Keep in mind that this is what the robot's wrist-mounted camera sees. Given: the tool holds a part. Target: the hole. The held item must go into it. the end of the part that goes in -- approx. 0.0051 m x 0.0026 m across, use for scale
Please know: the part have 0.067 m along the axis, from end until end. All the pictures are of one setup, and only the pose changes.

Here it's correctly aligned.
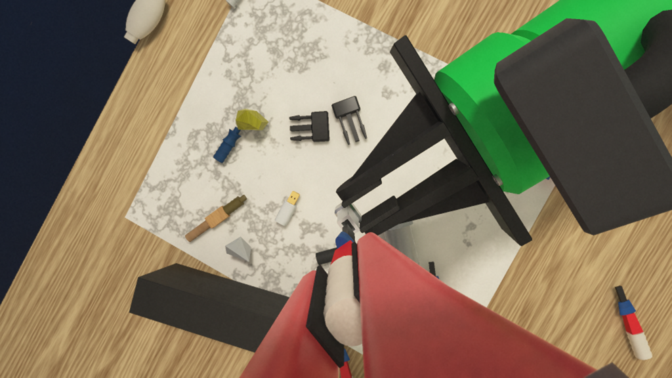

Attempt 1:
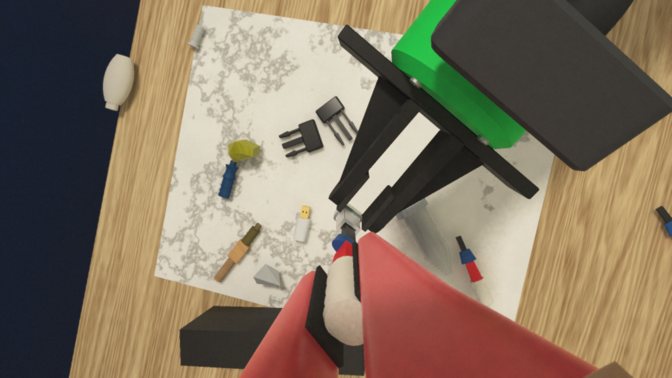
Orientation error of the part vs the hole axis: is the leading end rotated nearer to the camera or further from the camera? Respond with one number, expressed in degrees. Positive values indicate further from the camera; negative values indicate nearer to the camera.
0.0
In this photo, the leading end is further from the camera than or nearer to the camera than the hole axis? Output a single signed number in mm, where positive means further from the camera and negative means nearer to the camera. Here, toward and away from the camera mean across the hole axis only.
0.0
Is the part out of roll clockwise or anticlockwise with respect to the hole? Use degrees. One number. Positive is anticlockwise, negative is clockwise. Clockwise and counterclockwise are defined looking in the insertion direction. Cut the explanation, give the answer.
0.0
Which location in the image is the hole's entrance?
(348, 229)

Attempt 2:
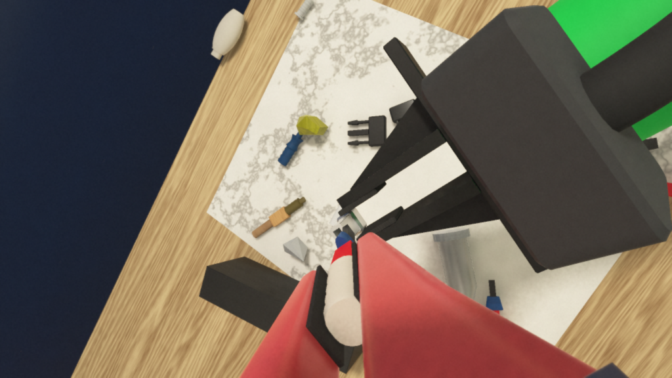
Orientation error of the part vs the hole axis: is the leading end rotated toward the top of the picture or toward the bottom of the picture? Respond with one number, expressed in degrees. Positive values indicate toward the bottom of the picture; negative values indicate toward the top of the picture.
-0.2
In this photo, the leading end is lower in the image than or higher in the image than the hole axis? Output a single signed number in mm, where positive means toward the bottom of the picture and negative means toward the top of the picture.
-2.9
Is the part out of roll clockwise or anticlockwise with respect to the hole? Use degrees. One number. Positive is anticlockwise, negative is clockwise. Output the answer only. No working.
-1.1
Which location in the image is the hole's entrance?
(339, 235)

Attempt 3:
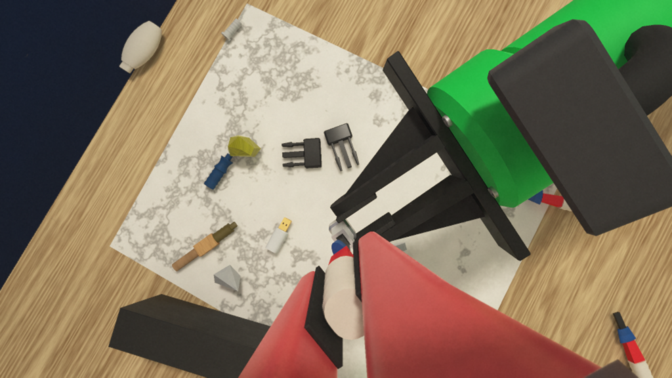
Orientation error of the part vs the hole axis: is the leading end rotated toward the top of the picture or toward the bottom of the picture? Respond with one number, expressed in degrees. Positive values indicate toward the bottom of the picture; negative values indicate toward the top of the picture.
0.1
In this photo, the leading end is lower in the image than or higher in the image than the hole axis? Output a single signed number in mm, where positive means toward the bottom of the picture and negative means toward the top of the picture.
0.0
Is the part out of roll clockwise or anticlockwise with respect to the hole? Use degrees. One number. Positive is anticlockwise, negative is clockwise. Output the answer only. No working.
0.0
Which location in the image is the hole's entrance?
(343, 241)

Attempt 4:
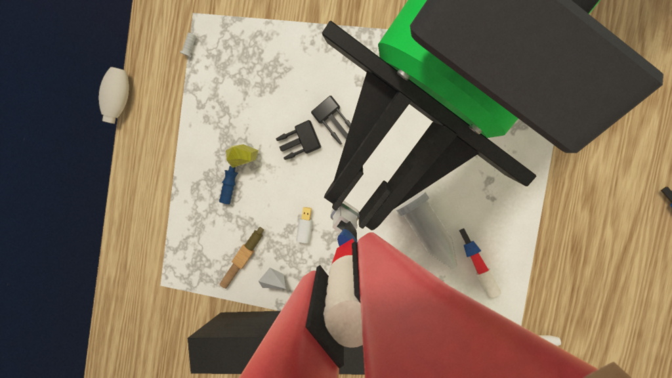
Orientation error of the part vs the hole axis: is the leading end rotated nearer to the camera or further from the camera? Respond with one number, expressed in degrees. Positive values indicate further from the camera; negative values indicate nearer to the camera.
-1.5
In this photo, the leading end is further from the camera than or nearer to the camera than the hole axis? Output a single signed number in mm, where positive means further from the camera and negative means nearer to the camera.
0.0
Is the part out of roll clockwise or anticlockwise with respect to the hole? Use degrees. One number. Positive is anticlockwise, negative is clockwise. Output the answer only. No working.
-22.2
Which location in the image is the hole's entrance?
(344, 227)
